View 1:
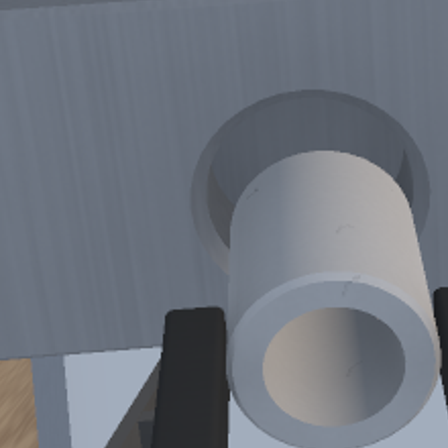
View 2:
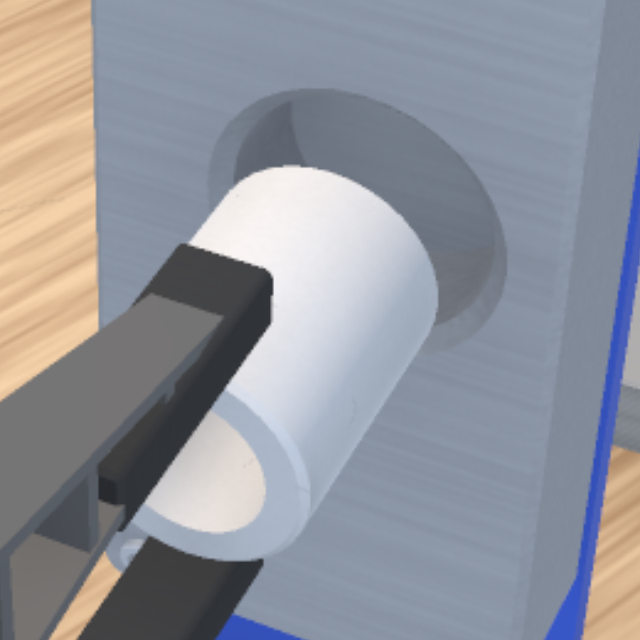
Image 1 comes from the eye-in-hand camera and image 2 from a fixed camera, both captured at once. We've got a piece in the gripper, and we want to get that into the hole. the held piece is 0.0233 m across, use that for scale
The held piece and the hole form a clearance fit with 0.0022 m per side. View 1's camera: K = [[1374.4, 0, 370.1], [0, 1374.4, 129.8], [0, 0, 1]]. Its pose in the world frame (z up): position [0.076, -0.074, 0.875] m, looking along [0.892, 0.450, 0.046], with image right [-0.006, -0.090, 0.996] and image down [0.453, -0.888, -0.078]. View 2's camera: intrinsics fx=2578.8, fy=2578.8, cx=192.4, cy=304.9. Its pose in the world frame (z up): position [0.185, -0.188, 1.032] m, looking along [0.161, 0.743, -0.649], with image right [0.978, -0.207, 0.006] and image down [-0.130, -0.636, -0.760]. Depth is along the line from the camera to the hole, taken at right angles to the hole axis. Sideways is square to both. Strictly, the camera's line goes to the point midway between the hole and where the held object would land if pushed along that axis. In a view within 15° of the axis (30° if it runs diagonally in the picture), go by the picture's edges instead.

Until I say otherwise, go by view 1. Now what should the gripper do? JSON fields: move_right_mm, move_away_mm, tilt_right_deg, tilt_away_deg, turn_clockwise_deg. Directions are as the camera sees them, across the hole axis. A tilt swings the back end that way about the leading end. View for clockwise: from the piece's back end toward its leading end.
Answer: {"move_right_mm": -1.1, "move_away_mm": -0.5, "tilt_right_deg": 0, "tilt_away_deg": 0, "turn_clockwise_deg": 0}
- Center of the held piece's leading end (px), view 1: (322, 233)
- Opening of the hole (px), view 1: (311, 199)
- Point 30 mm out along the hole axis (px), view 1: (320, 324)
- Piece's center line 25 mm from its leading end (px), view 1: (332, 343)
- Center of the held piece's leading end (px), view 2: (324, 269)
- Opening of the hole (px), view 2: (353, 227)
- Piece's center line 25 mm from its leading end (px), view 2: (209, 430)
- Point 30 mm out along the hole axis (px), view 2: (221, 415)
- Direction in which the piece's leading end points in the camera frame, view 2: [0.44, -0.58, 0.69]
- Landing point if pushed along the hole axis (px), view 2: (358, 220)
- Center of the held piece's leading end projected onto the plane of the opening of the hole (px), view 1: (319, 202)
